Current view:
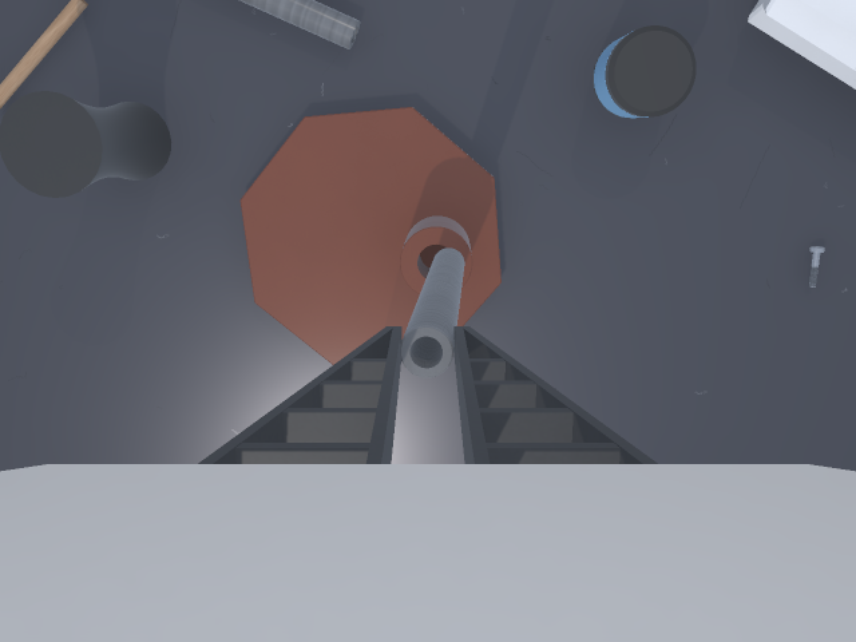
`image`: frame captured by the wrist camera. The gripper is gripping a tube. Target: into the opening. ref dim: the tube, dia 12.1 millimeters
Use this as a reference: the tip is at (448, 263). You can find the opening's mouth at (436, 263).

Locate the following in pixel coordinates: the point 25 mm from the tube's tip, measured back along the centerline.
(446, 274)

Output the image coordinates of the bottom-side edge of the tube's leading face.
(448, 279)

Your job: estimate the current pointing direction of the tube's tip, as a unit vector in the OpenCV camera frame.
[0.06, -0.22, 0.97]

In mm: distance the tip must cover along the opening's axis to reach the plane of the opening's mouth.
Unclear from nearly end-on: roughly 0 to 15 mm. A look from the side would help.

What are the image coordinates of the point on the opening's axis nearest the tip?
(436, 263)

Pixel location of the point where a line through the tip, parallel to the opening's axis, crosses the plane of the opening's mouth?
(448, 262)

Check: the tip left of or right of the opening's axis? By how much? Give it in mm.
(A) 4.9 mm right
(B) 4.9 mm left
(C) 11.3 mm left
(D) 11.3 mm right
A

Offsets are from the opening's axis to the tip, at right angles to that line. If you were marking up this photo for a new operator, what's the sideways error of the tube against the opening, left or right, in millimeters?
Right, 4.9 mm

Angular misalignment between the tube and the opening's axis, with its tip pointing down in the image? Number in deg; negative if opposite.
0.9

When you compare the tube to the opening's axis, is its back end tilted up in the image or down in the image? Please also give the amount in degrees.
0.9 degrees up

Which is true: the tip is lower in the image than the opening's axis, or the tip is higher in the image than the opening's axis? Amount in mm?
0.1 mm higher

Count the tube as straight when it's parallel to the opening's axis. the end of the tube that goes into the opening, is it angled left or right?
right

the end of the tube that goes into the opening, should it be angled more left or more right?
left
